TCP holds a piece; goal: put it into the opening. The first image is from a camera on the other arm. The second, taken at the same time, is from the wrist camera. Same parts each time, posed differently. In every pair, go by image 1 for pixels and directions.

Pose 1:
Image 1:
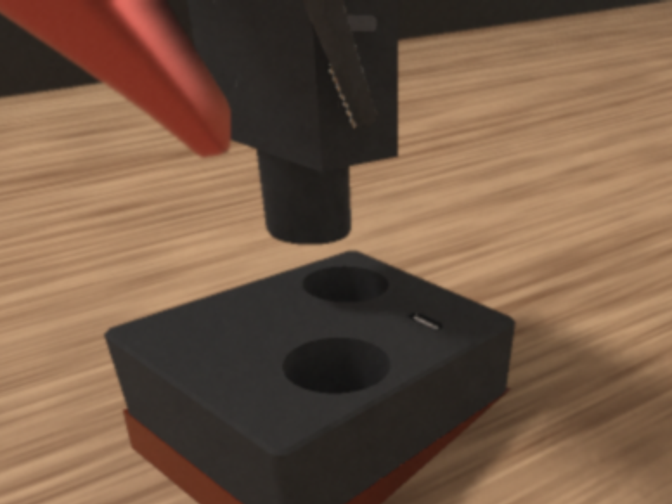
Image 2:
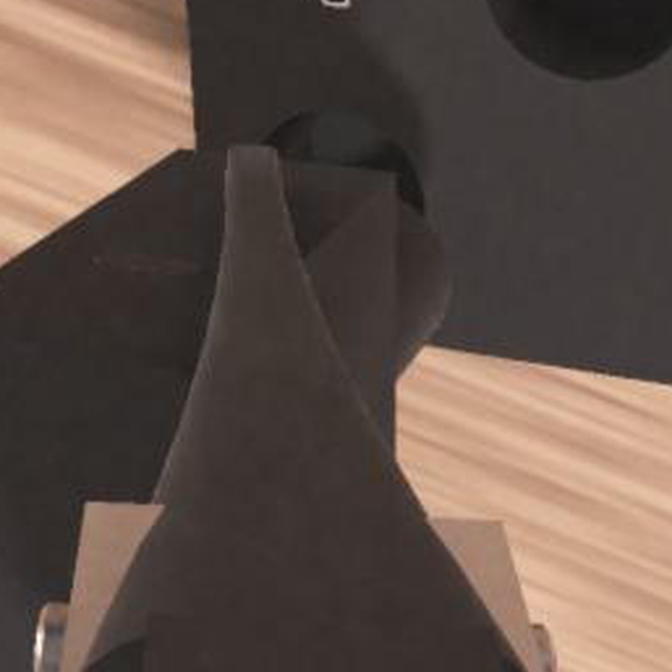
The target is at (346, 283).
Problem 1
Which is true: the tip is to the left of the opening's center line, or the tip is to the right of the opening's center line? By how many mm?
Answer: 13 mm left

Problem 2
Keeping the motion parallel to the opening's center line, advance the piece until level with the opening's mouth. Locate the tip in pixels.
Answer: (314, 294)

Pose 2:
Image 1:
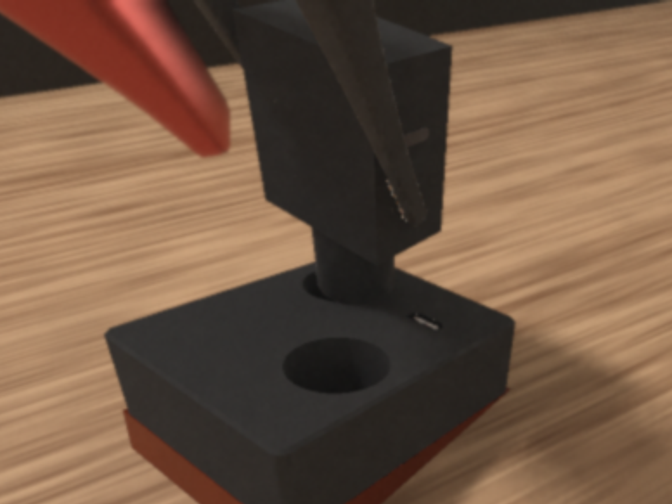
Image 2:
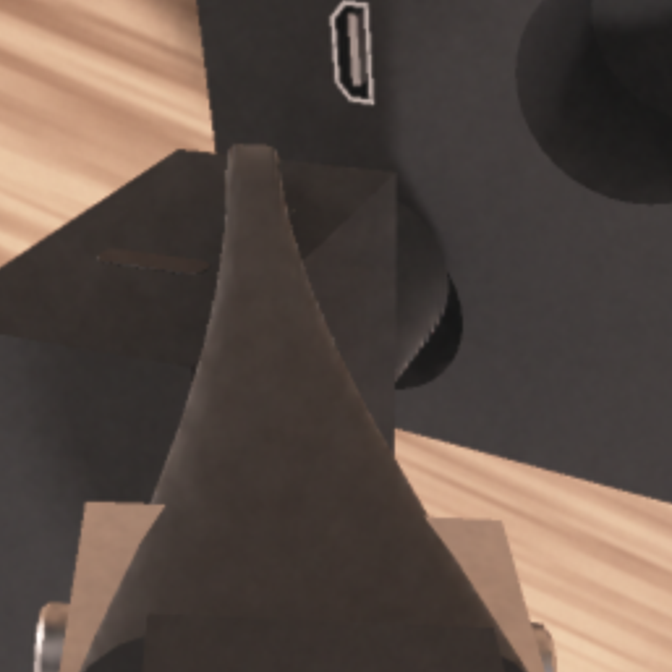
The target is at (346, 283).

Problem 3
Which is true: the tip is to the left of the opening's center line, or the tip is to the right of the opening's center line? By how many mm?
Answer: 4 mm right

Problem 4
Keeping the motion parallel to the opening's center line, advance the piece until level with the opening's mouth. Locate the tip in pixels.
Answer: (357, 289)

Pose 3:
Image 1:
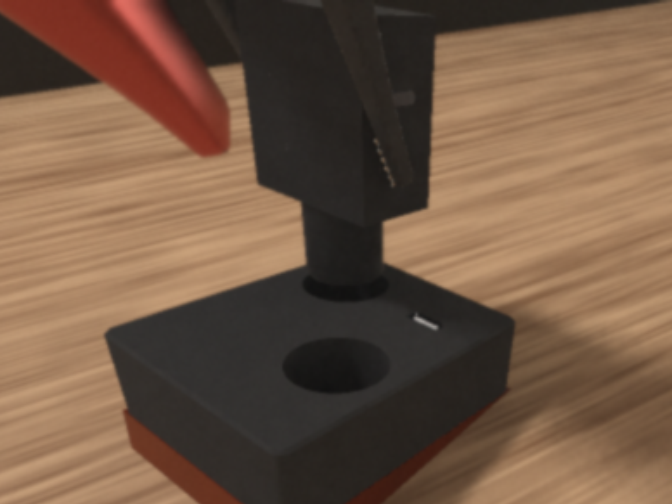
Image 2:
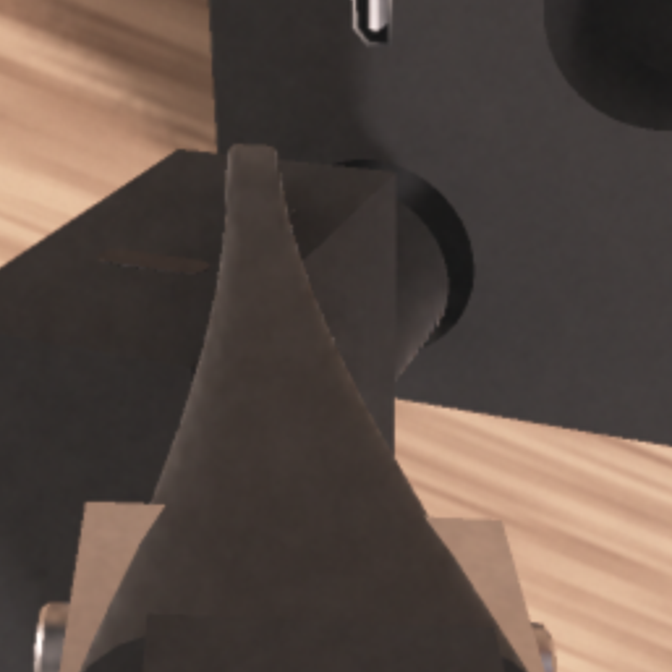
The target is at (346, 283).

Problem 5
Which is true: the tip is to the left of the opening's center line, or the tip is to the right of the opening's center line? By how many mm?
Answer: 0 mm

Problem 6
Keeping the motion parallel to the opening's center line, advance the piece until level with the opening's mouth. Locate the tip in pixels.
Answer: (346, 283)

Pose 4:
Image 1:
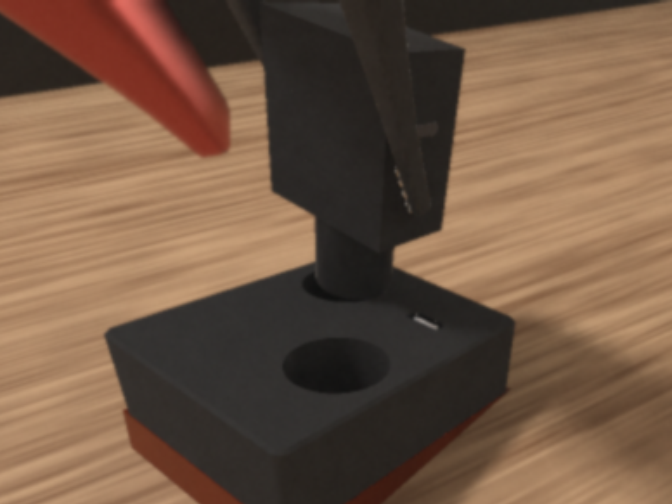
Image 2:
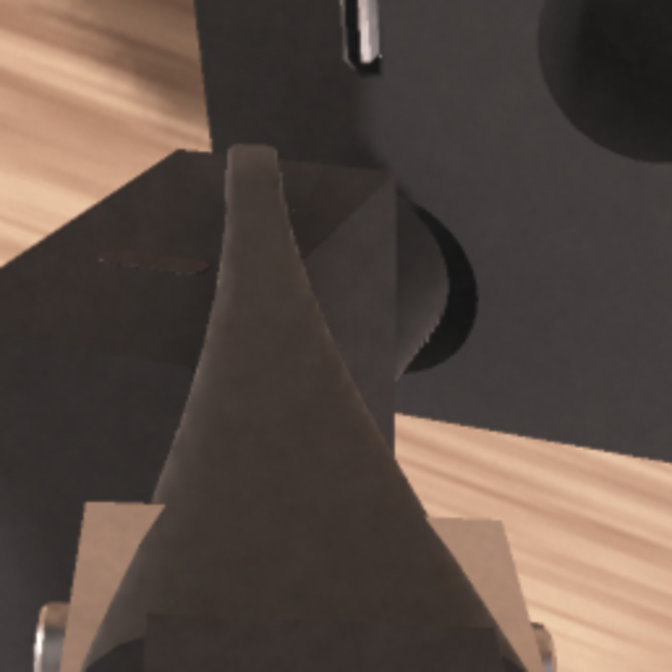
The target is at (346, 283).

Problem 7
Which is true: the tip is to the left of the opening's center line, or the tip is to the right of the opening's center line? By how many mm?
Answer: 3 mm right

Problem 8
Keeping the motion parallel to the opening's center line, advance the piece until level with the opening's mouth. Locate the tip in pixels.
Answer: (354, 284)

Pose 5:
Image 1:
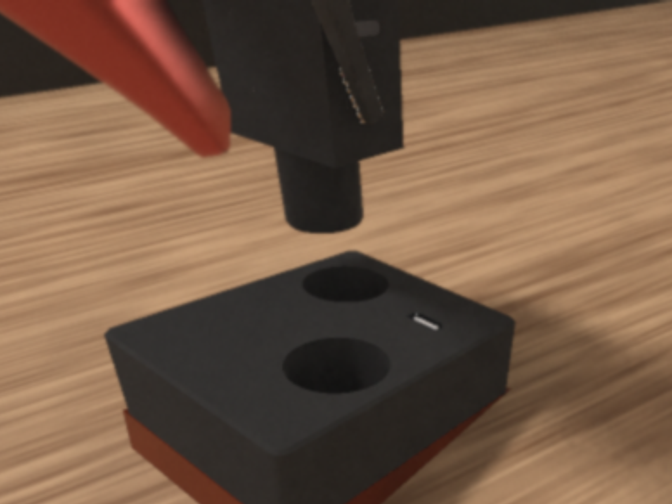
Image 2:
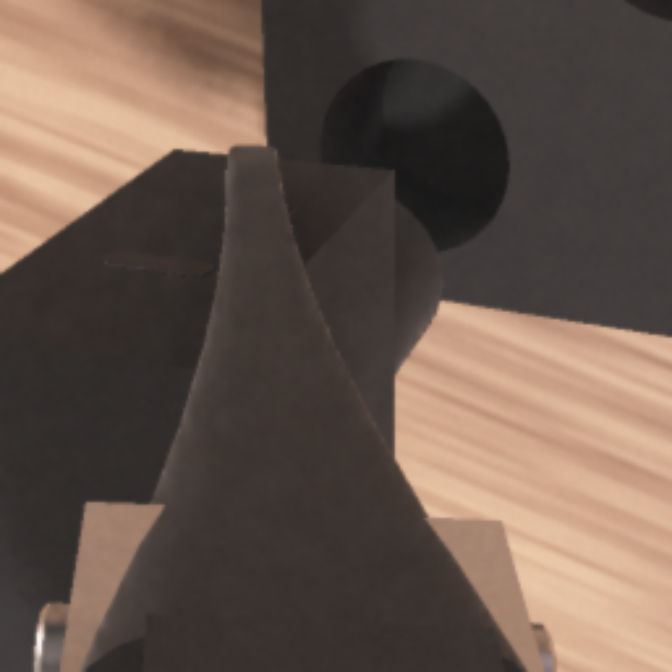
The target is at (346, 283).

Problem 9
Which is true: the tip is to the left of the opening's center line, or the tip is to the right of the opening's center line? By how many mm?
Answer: 7 mm left

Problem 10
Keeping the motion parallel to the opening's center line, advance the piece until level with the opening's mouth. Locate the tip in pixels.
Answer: (328, 273)

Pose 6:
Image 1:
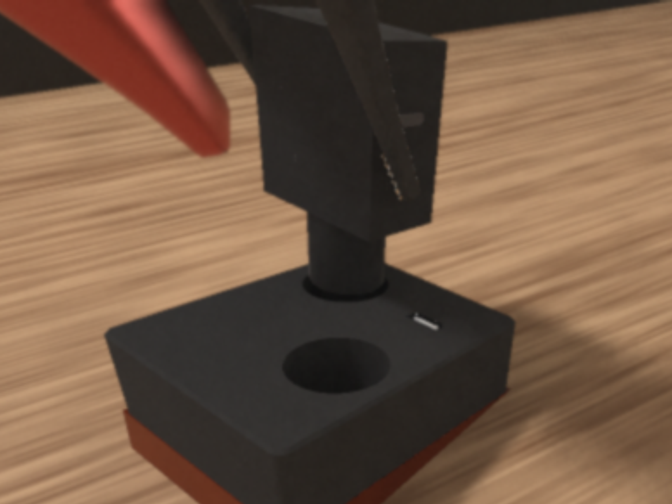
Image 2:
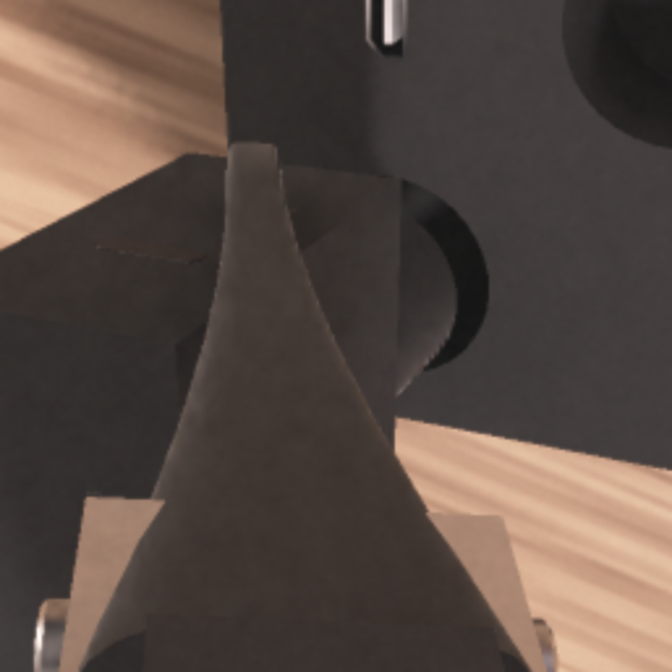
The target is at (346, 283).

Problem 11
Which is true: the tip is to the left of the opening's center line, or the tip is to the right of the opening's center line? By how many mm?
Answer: 0 mm

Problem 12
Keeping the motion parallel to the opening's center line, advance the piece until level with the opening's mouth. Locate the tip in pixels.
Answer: (347, 280)
